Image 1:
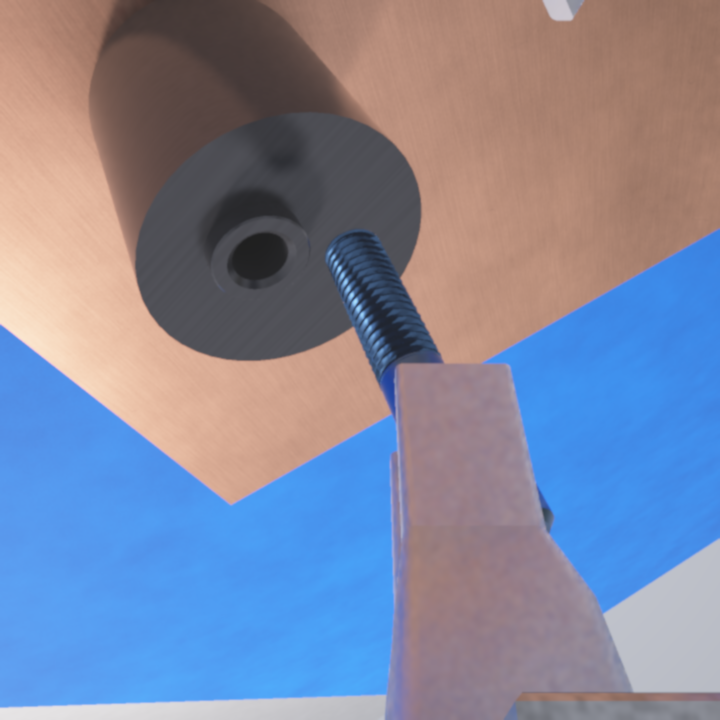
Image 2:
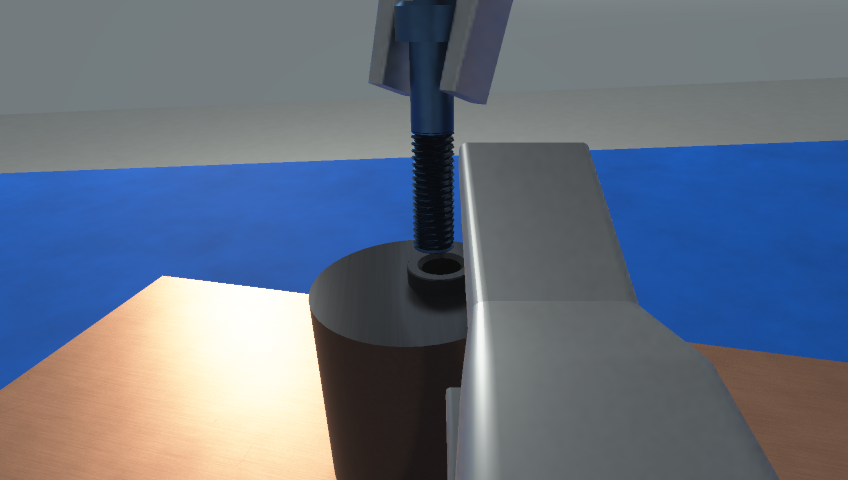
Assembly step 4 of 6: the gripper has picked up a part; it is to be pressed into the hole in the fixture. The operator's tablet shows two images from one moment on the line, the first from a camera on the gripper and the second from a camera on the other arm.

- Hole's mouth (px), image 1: (262,260)
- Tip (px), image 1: (352,250)
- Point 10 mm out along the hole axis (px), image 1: (276,289)
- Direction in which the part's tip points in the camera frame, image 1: [-0.31, -0.72, 0.61]
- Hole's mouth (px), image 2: (441,263)
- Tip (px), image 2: (433,246)
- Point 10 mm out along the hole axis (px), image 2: (440,235)
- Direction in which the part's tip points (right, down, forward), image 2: [0.02, 0.94, 0.35]
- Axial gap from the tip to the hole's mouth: 14.5 mm
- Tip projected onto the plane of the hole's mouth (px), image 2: (436,290)
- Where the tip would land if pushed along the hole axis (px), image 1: (326,211)

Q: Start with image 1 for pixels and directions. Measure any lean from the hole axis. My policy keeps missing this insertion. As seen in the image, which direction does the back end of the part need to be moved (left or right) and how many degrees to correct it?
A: Right, 5 degrees

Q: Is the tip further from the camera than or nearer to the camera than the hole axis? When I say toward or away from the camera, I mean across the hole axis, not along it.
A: Nearer

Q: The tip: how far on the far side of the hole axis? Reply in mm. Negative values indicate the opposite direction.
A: -3.2

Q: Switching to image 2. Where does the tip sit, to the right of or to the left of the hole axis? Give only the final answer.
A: Left
